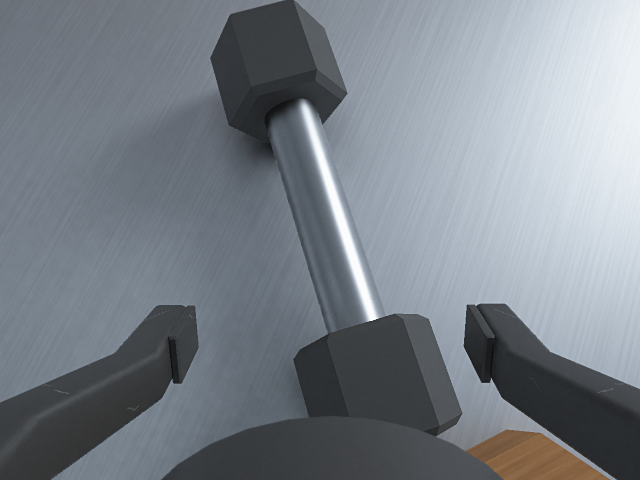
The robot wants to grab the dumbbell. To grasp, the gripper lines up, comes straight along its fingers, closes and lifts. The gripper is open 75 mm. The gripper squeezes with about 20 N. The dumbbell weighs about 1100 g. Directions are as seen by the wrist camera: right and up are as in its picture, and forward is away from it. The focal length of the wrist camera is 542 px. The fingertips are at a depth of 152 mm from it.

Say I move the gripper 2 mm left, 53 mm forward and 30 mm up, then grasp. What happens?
The fingers miss it, and close on air.

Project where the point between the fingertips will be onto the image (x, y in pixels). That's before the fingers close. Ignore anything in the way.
(323, 224)
